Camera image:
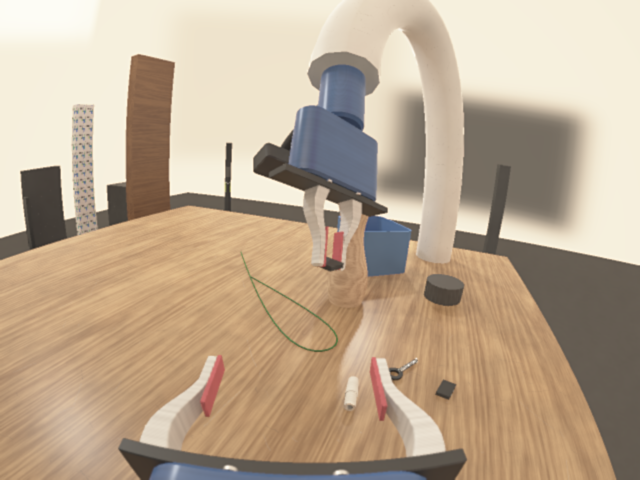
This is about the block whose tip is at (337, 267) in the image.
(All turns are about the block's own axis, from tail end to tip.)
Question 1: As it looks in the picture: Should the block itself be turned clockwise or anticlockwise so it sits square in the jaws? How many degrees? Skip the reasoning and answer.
Clockwise, 19°
